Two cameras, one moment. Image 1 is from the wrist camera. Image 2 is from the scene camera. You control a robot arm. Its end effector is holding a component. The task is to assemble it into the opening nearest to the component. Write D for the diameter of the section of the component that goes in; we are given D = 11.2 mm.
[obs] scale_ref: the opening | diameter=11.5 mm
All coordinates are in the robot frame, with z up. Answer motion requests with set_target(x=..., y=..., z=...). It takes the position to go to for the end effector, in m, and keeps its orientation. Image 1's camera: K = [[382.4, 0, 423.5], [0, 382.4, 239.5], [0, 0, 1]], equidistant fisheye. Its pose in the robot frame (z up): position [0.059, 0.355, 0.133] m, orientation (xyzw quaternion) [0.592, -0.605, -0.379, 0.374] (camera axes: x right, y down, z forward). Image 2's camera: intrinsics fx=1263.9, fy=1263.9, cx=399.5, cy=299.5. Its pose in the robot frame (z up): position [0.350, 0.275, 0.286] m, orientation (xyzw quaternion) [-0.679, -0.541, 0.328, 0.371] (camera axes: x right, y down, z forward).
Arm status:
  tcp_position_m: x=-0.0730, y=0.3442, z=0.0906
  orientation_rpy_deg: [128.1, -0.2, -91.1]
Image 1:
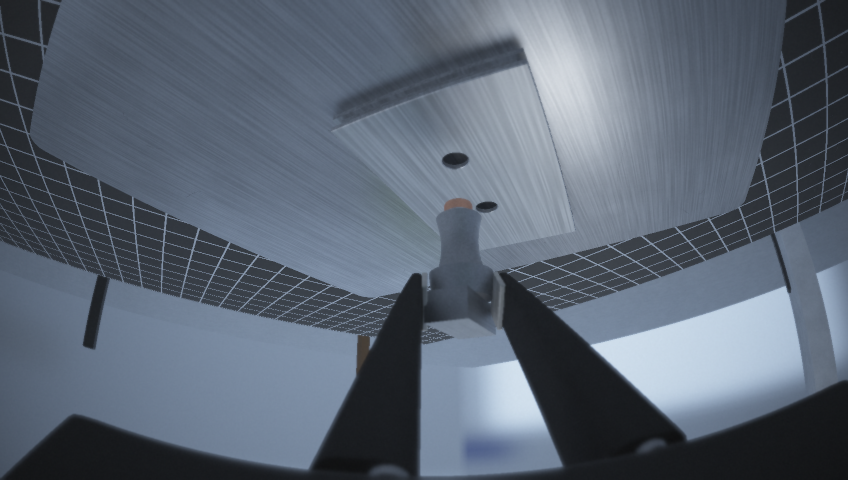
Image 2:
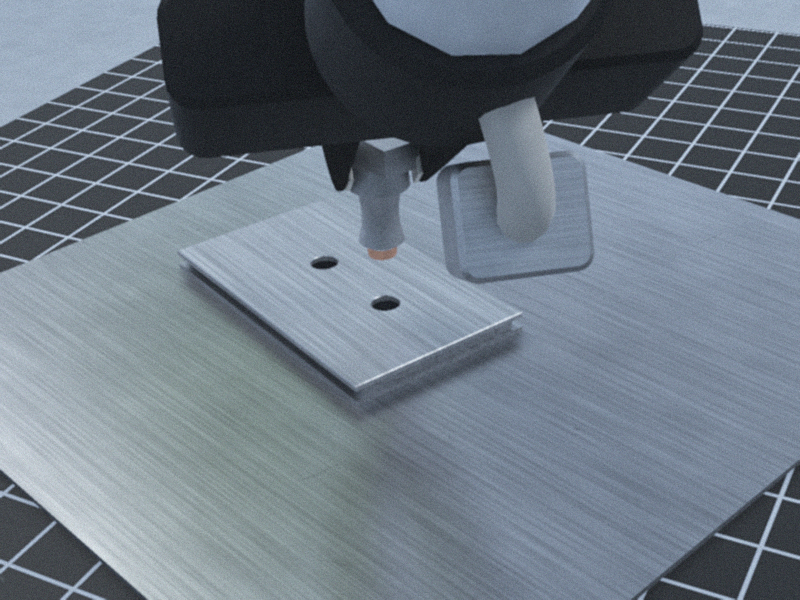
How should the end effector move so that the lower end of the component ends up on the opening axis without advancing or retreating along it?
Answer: set_target(x=-0.0730, y=0.3442, z=0.0906)

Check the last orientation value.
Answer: [128.1, -0.2, -91.1]

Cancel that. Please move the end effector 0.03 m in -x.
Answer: set_target(x=-0.1030, y=0.3442, z=0.0906)
